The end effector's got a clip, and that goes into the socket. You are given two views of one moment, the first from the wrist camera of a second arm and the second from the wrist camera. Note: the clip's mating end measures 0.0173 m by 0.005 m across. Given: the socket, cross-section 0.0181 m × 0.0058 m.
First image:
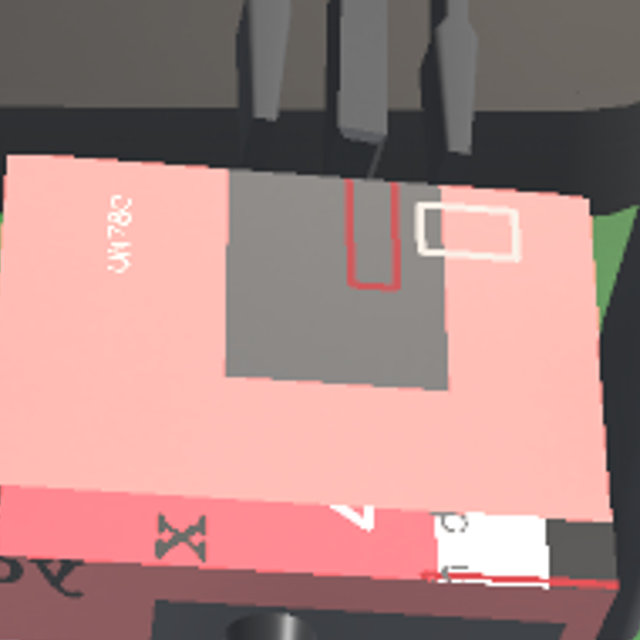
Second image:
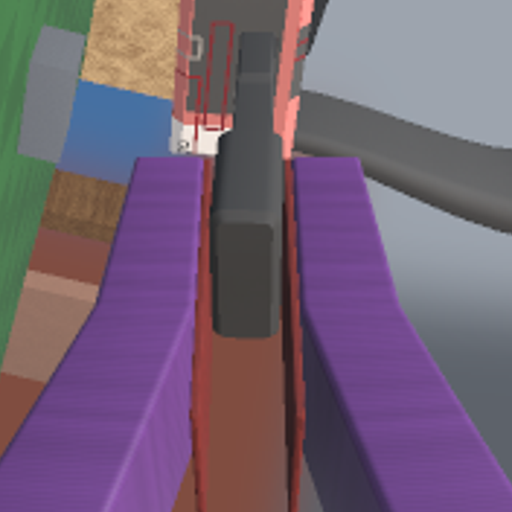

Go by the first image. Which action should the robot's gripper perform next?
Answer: Swing the clip's tail end 3 degrees nearer to the camera, pivoting on its tip. Twist it 5 degrees clockwise, as seen from its tail end. Move the clip 0.58 cm to the left and 0.09 cm nearer to the camera. Then slide it straight in.

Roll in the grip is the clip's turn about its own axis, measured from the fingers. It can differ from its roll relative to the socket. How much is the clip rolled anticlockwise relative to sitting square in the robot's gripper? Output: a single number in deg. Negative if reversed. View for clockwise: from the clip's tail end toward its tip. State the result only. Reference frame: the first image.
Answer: 0
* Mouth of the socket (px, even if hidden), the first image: (271, 232)
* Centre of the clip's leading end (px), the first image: (354, 161)
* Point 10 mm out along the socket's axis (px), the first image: (271, 120)
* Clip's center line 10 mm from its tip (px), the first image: (356, 59)
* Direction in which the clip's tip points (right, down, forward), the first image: [-0.03, 0.89, -0.45]
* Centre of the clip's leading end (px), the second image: (257, 76)
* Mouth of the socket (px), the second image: (254, 80)
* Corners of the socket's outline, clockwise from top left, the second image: (241, 32), (278, 34), (266, 125), (231, 123)
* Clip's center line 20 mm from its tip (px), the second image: (252, 159)
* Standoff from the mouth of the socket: 0.69 cm
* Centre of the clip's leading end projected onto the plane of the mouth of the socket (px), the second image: (257, 50)
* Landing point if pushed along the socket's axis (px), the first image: (355, 239)

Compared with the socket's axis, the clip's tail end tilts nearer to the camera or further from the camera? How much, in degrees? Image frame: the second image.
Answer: 2 degrees nearer

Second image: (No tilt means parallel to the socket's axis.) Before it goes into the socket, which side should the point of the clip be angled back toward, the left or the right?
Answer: It should be angled back toward the left.

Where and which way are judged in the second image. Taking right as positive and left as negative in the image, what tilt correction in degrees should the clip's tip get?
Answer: -2°
